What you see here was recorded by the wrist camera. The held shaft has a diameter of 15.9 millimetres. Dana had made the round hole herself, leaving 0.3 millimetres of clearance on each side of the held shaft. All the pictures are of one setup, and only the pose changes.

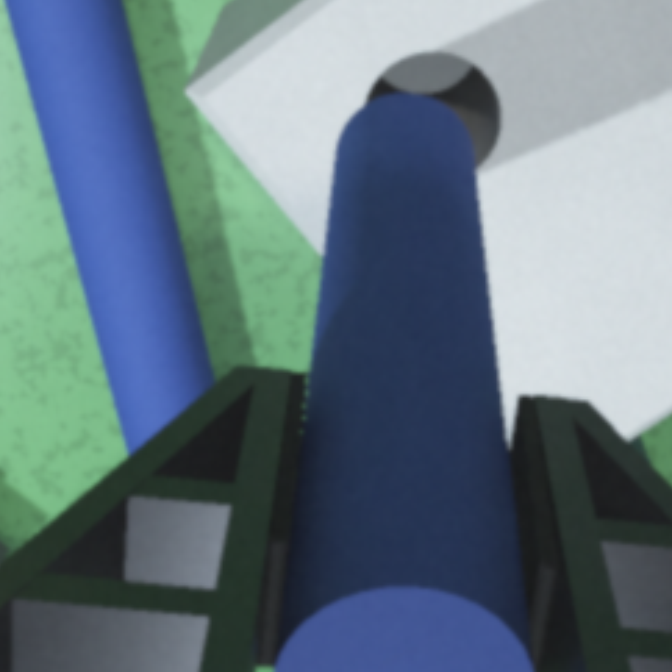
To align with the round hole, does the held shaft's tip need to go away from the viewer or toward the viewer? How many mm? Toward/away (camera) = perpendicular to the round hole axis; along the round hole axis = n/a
2.3 mm toward

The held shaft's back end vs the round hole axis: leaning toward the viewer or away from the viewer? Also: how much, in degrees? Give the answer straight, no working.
3.2° away

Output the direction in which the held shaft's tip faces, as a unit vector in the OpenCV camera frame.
[0.00, -0.41, 0.91]

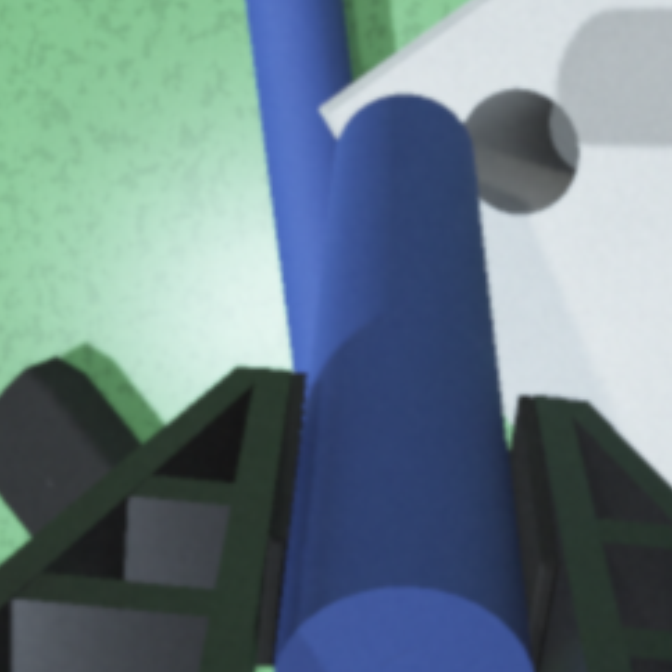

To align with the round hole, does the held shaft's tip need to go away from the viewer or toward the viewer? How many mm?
4.3 mm toward

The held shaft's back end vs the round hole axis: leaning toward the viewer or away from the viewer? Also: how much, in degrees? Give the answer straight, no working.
16.5° toward

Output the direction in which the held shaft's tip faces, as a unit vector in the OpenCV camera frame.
[0.00, -0.41, 0.91]

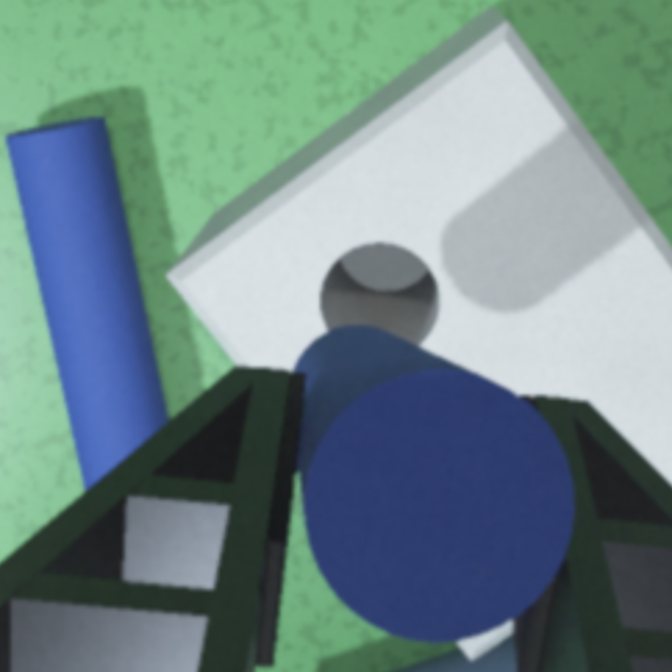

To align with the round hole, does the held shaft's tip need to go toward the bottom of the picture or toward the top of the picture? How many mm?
3.8 mm up

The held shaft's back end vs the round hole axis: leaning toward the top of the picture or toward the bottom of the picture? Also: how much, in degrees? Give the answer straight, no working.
12.6° up

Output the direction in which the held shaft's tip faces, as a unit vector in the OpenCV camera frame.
[-0.09, 0.02, 1.00]

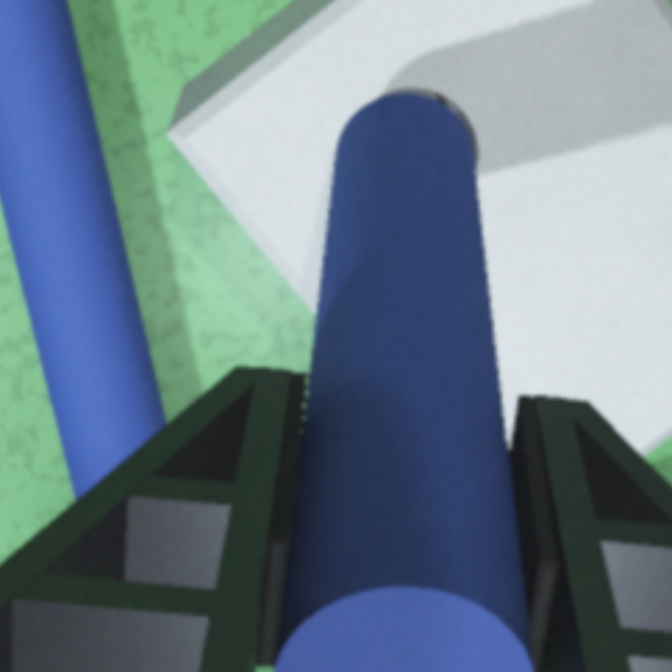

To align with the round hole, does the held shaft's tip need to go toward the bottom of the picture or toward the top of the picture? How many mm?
1.2 mm down

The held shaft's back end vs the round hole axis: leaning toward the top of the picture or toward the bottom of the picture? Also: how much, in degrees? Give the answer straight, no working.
11.4° down

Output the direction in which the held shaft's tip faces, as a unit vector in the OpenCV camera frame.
[0.00, -0.41, 0.91]

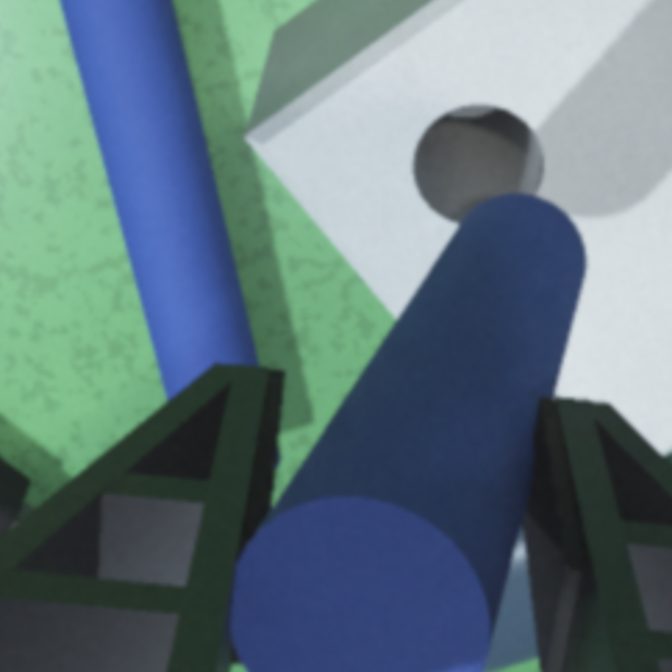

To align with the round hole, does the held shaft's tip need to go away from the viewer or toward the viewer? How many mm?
5.5 mm toward

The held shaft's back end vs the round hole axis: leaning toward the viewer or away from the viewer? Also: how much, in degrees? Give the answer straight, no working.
12.2° toward

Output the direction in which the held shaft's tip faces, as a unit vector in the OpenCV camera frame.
[0.18, -0.23, 0.96]

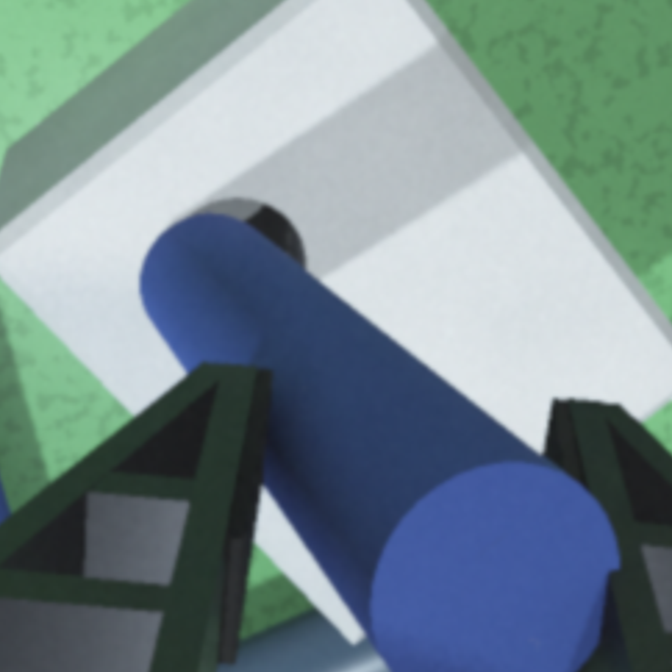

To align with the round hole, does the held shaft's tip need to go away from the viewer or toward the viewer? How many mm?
0.5 mm toward

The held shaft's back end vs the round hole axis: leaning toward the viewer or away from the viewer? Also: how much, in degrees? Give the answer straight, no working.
5.6° toward

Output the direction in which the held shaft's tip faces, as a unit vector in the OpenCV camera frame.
[-0.31, -0.18, 0.93]

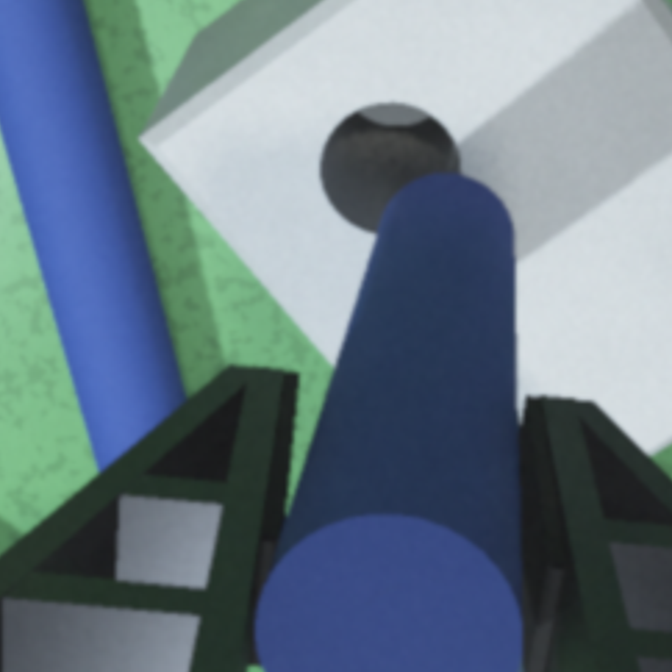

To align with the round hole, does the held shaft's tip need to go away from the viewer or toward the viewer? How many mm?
7.7 mm toward

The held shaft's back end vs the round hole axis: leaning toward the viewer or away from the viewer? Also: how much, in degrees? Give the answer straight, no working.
7.1° toward

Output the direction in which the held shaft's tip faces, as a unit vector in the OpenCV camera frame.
[0.06, -0.26, 0.96]

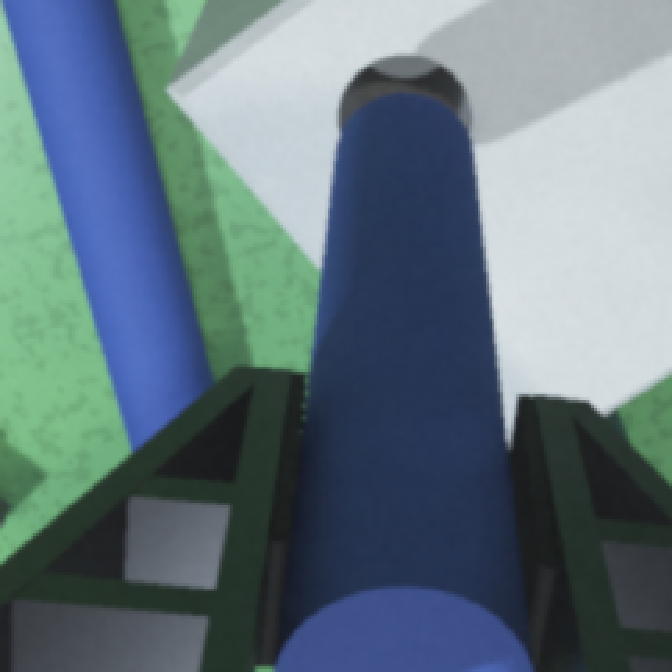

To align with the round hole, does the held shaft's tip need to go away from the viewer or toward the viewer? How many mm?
0.0 mm

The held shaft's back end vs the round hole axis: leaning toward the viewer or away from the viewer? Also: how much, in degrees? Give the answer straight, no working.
0.0°

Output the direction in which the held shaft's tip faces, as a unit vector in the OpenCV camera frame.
[0.00, -0.41, 0.91]
